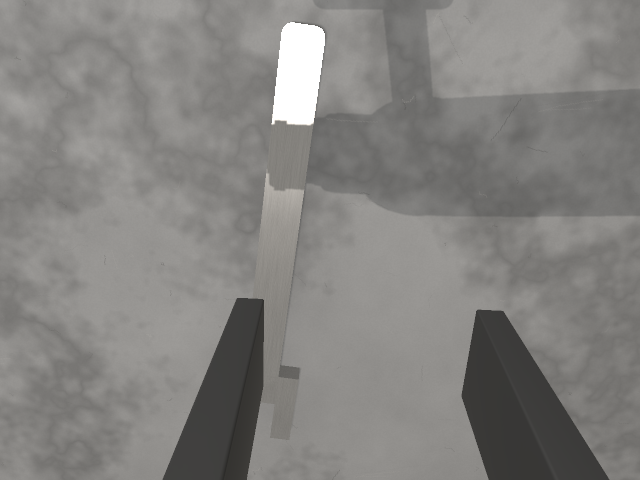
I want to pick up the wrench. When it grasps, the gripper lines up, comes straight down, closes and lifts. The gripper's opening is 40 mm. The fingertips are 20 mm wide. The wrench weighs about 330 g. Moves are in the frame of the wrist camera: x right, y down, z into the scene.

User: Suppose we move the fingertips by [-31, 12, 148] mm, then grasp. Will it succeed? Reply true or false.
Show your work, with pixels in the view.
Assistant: Open fingertips: [227, 311] and [314, 315]
Their height above the table: 23 mm
Way in: clear.
Between the pads: nothing. They close 13 mm short of it.
Answer: false

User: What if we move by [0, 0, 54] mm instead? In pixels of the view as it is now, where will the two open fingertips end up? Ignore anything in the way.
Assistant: [282, 308] and [419, 315]

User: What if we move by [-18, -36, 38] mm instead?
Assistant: [211, 181] and [363, 189]

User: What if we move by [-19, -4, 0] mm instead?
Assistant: [164, 322] and [369, 333]

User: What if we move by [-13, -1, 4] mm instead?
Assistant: [202, 338] and [400, 348]
